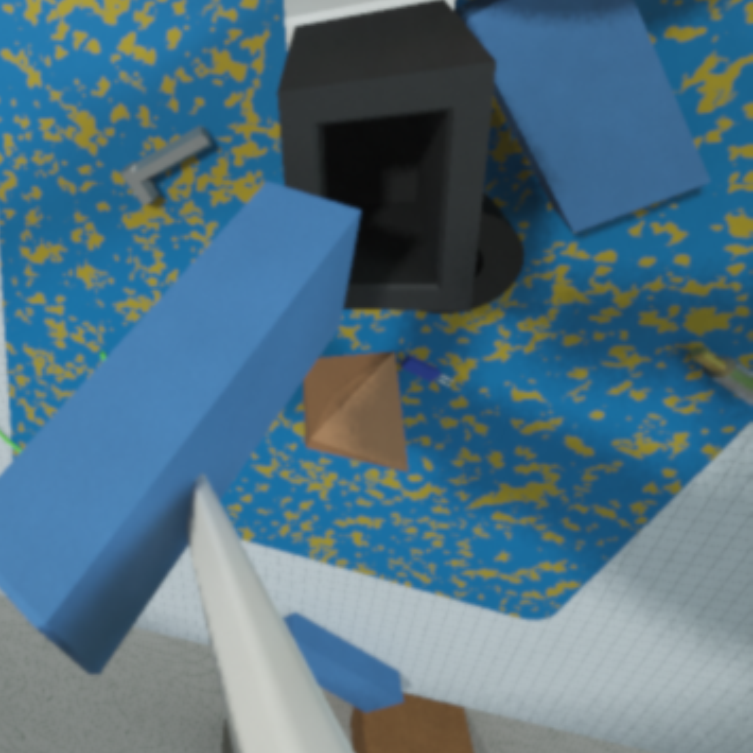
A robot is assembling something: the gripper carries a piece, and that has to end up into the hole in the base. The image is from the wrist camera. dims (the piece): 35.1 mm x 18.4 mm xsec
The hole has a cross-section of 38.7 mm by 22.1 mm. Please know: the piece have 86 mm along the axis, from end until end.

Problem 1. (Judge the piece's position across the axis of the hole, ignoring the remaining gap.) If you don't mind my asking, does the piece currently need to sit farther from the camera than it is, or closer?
closer

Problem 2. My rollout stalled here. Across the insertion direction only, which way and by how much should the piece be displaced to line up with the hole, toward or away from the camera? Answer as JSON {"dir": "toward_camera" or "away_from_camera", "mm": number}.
{"dir": "toward_camera", "mm": 6.1}

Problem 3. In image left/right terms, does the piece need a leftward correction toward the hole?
No

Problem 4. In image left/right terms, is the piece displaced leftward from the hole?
Yes

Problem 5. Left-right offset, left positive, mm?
13.7 mm

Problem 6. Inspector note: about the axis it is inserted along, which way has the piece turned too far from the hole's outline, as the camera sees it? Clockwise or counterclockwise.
clockwise

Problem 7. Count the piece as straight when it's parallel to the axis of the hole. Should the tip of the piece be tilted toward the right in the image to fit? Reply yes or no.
no

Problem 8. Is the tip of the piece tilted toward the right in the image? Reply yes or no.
yes

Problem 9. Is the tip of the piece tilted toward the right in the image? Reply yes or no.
yes

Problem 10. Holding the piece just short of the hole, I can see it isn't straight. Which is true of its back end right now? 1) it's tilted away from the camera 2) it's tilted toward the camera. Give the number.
1
